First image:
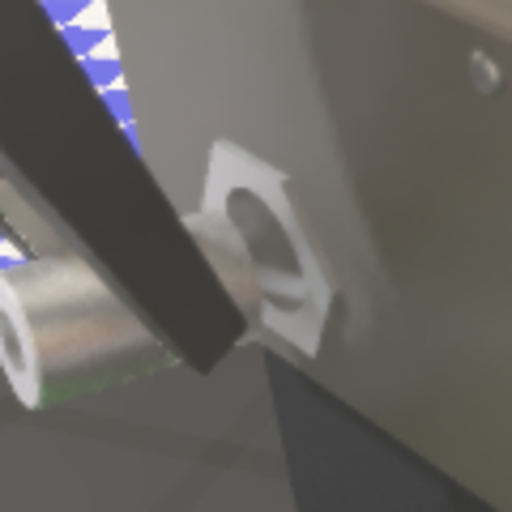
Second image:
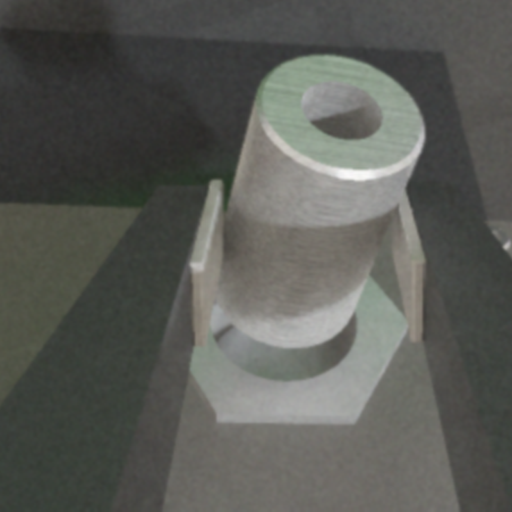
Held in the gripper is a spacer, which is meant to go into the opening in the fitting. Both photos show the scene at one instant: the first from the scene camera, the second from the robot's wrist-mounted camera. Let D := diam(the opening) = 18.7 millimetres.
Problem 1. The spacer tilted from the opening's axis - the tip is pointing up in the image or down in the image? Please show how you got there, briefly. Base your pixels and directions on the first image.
Tip at x=232, y=275
30 mm back along its center line: x=14, y=341
If it were straight, that would be at x=30, y=371
The difference has a component of 34.2 px up in the image
At about 7.96 px/mm, that's 34.2 / 7.96 = 4.3 mm
Its rear end leans asin(4.3 / 30) = 8° that way, so its tip points down in the image
Final answer: down
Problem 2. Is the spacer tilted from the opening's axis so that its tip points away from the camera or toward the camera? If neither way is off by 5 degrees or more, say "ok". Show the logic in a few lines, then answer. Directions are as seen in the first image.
If it were straight, the spacer would be seen about 68° from end-on
It's seen about 71° from end-on
Its rear end leans 71 - 68 = 3° away from the camera, so its tip points toward the camera
Final answer: ok
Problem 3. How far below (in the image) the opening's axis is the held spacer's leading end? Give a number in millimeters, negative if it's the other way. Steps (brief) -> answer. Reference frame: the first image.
Tip at x=232, y=275, opening at x=264, y=251
Gap along the axis ≈ 5.5 mm
Pushed straight in, it lands at x=267, y=258
Its miss has a component of 7.9 px down in the image
Scale that way ≈ 7.46 px/mm
Offset = 7.9 / 7.46 = 1.1 mm
Final answer: 1.1
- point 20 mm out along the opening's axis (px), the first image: x=134, y=312
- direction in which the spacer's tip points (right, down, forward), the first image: [0.82, -0.29, 0.50]
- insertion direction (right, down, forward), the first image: [0.74, -0.41, 0.53]
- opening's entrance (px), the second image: x=284, y=318
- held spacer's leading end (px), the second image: x=284, y=282
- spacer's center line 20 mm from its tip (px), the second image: x=320, y=175
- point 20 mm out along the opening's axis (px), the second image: x=298, y=203
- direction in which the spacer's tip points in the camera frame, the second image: [-0.23, 0.76, 0.61]
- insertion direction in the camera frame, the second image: [-0.10, 0.83, 0.55]
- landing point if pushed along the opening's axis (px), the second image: x=281, y=312
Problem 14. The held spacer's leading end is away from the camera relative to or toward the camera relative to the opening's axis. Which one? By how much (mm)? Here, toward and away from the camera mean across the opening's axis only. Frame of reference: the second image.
away, 1.0 mm
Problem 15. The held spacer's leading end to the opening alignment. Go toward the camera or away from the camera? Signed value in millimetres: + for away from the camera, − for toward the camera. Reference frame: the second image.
-1.0
